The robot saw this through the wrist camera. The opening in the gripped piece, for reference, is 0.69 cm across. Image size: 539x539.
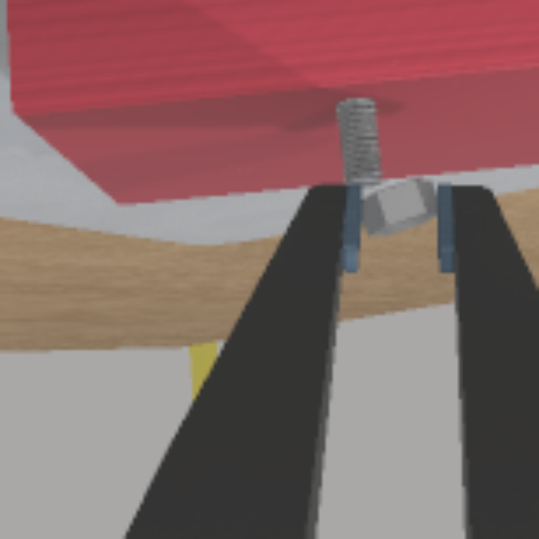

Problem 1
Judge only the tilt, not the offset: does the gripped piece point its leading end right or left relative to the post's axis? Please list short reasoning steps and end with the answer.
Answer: Leading end at (394, 190)
10 mm back along its center line: (416, 257)
If it were straight, that would be at (401, 260)
The difference has a component of 15.2 px right
At about 7.16 px/mm, that's 15.2 / 7.16 = 2.1 mm
Its back end leans asin(2.1 / 10) = 12° that way, so its leading end points left
=> left

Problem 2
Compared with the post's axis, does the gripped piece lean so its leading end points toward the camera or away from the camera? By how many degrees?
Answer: 1 degree toward

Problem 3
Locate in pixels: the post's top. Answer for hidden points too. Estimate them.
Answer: (364, 184)

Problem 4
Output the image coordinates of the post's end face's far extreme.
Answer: (364, 188)

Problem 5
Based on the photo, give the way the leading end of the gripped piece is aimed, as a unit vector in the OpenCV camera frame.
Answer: [-0.31, -0.94, 0.15]

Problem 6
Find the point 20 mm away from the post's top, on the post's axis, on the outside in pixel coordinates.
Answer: (378, 320)

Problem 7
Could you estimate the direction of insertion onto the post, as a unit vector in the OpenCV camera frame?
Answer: [-0.10, -0.98, 0.16]

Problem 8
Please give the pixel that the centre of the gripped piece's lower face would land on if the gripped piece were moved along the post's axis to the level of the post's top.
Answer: (392, 173)

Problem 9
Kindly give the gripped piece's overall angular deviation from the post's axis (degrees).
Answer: 12

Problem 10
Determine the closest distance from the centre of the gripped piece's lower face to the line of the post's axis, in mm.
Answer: 7.0
